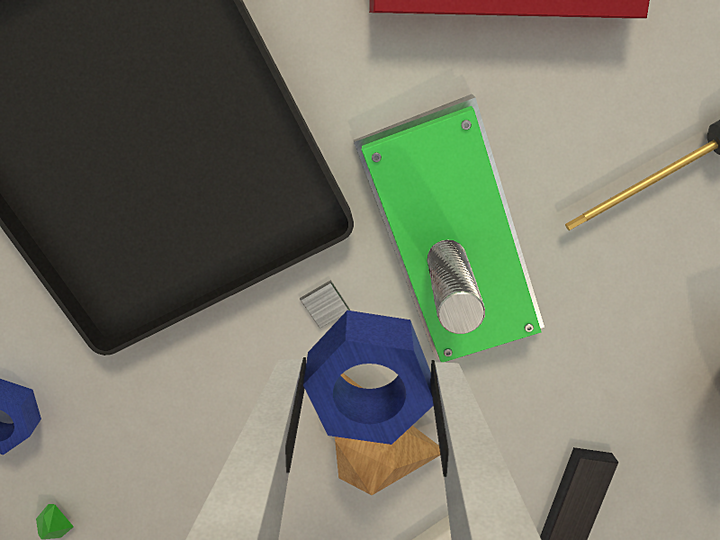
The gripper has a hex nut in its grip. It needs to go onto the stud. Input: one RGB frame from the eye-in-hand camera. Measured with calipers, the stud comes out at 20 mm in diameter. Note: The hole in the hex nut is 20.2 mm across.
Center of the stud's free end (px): (461, 313)
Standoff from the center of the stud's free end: 73 mm
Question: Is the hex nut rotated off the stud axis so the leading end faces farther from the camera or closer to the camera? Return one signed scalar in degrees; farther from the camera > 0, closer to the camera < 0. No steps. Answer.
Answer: -3
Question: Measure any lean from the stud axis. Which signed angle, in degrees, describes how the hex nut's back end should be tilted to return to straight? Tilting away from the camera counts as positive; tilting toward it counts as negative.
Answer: -3°
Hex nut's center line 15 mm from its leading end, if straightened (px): (368, 388)
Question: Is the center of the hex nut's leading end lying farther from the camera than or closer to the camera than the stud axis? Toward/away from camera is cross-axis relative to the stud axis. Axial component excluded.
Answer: Closer
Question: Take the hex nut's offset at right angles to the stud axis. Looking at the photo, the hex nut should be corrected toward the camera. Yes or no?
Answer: No
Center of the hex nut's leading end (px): (369, 360)
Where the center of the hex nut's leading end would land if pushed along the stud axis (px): (371, 266)
